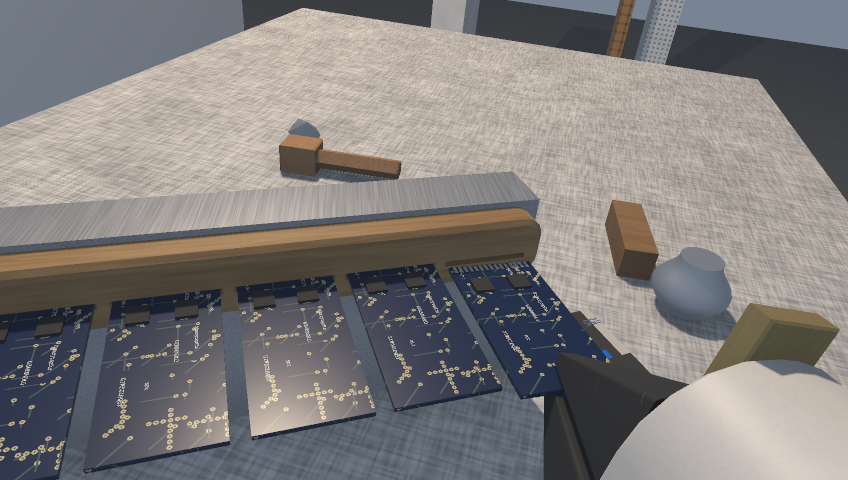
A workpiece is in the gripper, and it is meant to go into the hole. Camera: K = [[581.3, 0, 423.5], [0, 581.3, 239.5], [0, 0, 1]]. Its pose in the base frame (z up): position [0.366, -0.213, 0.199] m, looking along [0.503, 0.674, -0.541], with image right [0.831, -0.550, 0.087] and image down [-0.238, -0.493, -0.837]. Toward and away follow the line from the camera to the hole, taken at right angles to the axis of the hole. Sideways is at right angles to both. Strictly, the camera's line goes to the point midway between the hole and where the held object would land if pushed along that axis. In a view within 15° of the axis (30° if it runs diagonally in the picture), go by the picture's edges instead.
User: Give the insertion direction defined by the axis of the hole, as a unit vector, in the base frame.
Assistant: [0.26, 0.96, 0.00]

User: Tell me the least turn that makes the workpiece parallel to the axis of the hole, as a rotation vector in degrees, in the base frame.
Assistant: [4, -1, 4]

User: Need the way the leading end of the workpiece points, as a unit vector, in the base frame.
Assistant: [0.32, 0.94, -0.08]

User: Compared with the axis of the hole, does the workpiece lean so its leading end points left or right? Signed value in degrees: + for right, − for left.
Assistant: 0

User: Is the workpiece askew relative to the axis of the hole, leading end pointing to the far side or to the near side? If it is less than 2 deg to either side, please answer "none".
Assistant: far side

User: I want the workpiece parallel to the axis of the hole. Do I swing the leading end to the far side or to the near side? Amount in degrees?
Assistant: 6 deg to the near side

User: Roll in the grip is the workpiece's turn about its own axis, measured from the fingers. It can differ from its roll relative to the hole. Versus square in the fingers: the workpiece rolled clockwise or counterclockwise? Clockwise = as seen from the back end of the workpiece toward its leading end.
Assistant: counterclockwise
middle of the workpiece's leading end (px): [489, 265]
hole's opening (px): [485, 260]
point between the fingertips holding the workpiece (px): [558, 366]
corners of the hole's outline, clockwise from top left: [446, 262], [524, 253], [523, 258], [445, 267]
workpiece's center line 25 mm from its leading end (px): [515, 303]
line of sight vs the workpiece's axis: 38 deg
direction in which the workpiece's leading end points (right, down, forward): [-0.26, -0.48, 0.84]
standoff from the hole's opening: 3.7 mm
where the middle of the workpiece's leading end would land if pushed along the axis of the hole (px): [485, 260]
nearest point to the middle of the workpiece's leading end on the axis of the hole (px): [489, 265]
